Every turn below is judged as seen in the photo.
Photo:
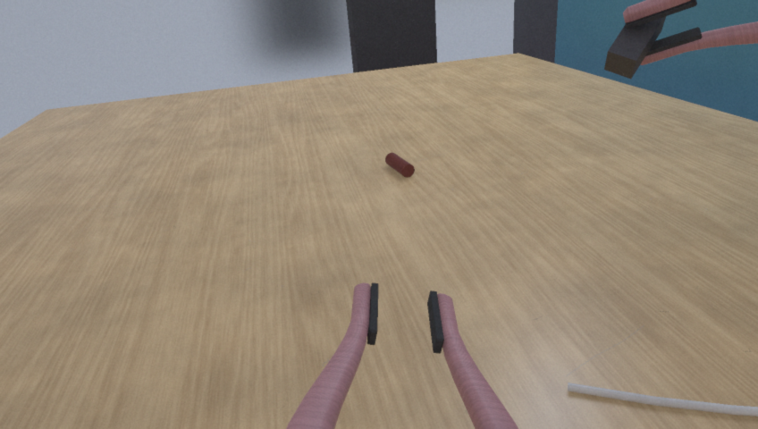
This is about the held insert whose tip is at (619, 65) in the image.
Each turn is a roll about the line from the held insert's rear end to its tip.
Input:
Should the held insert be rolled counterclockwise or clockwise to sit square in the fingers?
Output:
counterclockwise
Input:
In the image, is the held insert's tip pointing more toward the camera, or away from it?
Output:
toward
